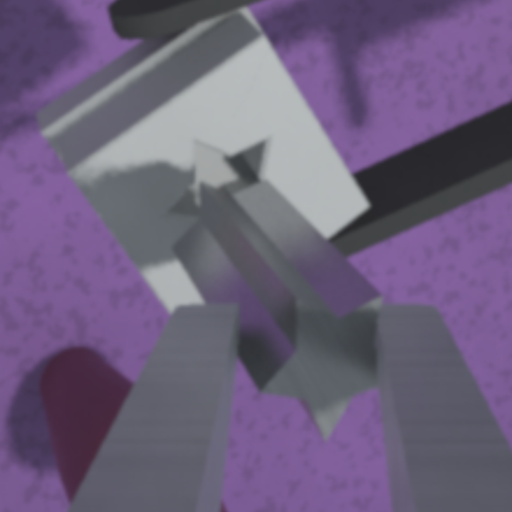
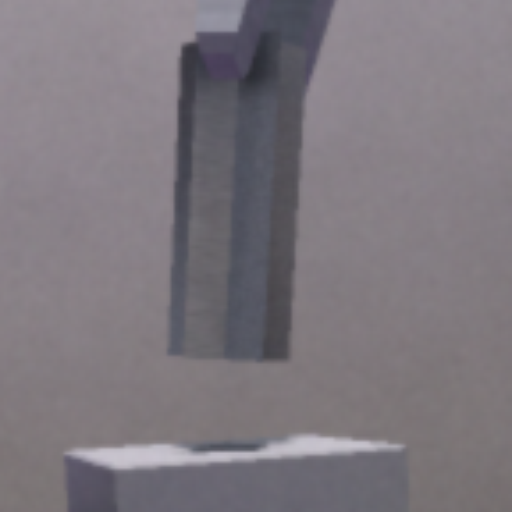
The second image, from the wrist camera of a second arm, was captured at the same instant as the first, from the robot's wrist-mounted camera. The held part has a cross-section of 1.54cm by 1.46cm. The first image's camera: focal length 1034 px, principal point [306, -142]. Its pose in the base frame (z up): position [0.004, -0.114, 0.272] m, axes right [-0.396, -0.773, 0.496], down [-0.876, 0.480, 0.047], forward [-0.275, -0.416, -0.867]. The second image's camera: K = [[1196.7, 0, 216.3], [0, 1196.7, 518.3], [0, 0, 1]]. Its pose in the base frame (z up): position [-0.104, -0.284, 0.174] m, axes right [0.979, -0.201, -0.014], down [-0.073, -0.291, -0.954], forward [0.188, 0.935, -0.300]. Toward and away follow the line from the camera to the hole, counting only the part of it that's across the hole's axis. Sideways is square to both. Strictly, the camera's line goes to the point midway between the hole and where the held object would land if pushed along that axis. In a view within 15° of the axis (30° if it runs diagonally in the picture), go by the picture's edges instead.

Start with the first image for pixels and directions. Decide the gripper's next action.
Swing the held part's back end 3.5° left and 5.0° to the far side, pivoting on its tip. Turn it 2.9° counterclockwise, as seen from its back end. Shift the held part 3 mm right and 2 mm to the far side. Then guide it straight in.
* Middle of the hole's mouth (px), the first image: [227, 191]
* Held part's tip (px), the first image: [228, 227]
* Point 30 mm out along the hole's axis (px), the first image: [297, 301]
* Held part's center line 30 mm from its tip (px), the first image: [307, 328]
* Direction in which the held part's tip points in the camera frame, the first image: [-0.36, -0.03, 0.93]
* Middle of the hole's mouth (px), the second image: [222, 448]
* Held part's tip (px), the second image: [226, 358]
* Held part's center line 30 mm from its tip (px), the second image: [239, 107]
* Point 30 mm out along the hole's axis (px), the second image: [210, 198]
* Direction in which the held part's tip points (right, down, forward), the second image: [-0.05, 0.99, 0.16]
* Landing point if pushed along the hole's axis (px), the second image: [231, 446]
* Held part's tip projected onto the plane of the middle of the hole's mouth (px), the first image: [207, 192]

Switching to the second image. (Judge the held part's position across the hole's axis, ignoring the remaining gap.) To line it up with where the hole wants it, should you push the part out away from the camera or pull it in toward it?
Pull in

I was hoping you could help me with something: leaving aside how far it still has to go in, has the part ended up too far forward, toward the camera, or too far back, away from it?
back

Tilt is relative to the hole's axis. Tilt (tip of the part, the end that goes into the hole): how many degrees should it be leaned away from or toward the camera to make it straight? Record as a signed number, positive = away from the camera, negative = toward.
-2.2°

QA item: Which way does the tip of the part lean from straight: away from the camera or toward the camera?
The tip leans 2.2° away from the camera.
